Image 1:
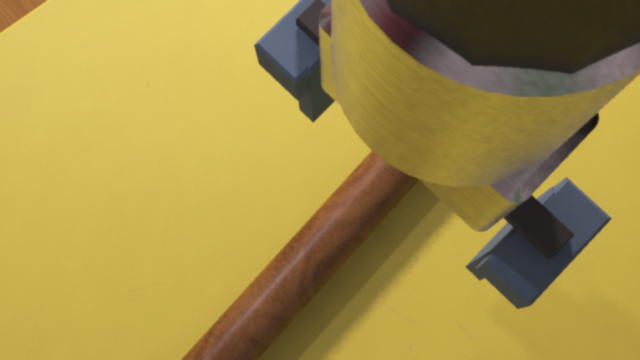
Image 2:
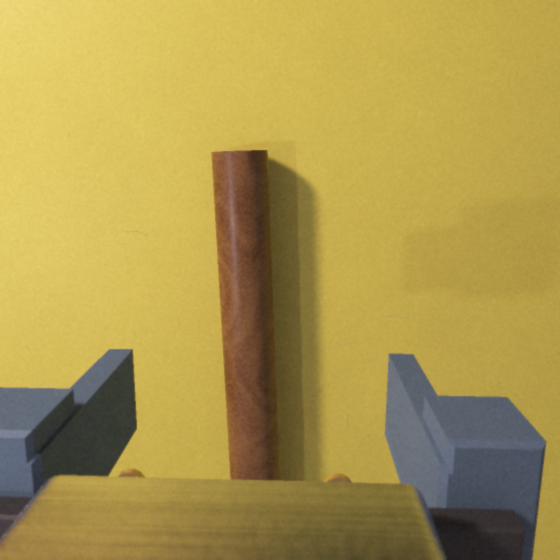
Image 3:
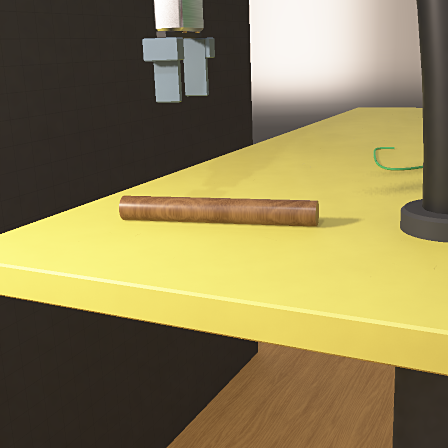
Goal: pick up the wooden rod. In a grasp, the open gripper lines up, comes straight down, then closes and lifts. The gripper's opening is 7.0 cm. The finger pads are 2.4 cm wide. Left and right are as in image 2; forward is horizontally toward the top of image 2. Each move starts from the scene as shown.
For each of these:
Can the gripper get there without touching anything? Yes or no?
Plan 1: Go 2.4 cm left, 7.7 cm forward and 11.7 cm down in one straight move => Yes
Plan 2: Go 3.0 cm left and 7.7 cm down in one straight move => Yes
